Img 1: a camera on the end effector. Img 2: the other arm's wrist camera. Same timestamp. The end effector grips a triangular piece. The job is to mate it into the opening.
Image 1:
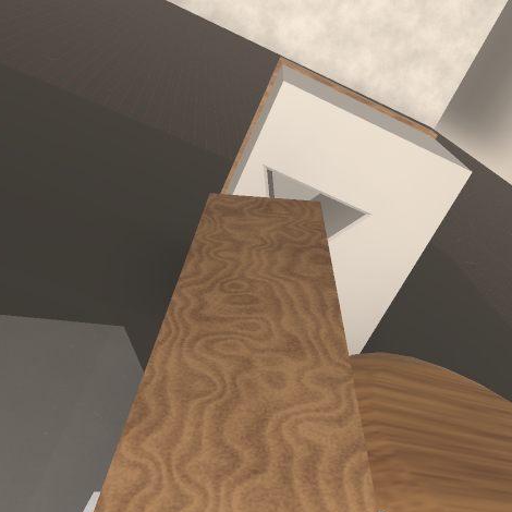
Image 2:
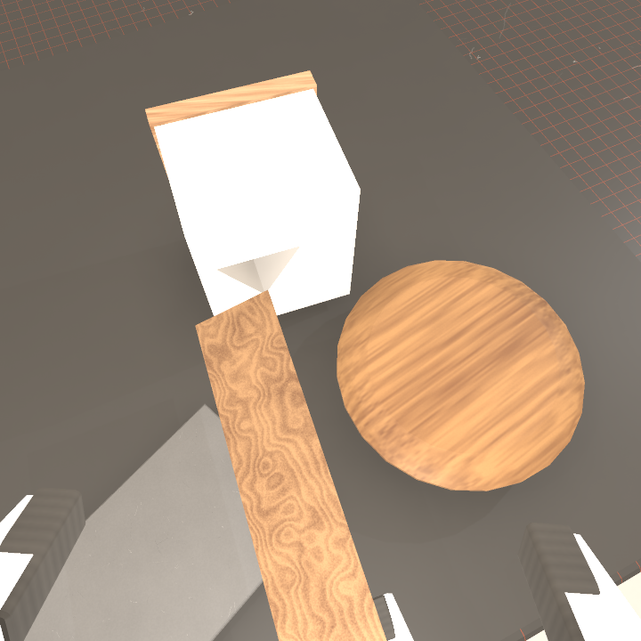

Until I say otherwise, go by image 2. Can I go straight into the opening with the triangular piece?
Not yet. Roll the triangular piece 21° clockwise, as seen from its back end. Move the triangular piece 13.5 mm right and 2.1 mm closer to the camera. Then push it straight in.
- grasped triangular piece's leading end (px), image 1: (262, 227)
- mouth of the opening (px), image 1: (303, 220)
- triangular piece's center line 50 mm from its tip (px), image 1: (257, 298)
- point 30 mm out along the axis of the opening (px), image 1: (306, 253)
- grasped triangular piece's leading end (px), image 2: (242, 315)
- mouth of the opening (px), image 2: (261, 272)
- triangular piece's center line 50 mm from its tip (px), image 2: (276, 426)
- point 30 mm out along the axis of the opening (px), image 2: (282, 332)
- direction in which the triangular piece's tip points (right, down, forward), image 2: [-0.32, -0.85, 0.42]
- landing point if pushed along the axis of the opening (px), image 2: (232, 284)
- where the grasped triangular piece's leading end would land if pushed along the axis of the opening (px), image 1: (264, 211)
